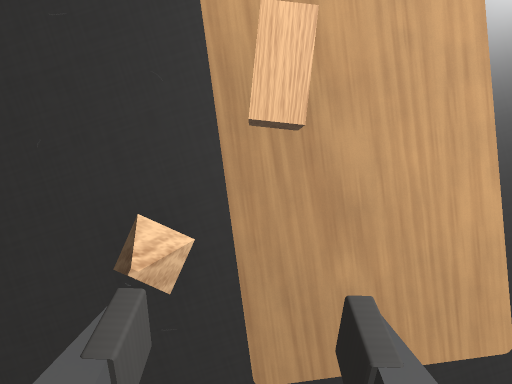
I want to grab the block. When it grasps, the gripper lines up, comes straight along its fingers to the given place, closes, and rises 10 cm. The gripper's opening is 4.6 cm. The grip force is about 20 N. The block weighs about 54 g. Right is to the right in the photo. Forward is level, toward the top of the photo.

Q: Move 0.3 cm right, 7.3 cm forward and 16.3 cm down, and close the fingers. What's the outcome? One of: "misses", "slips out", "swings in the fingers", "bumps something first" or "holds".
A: bumps something first
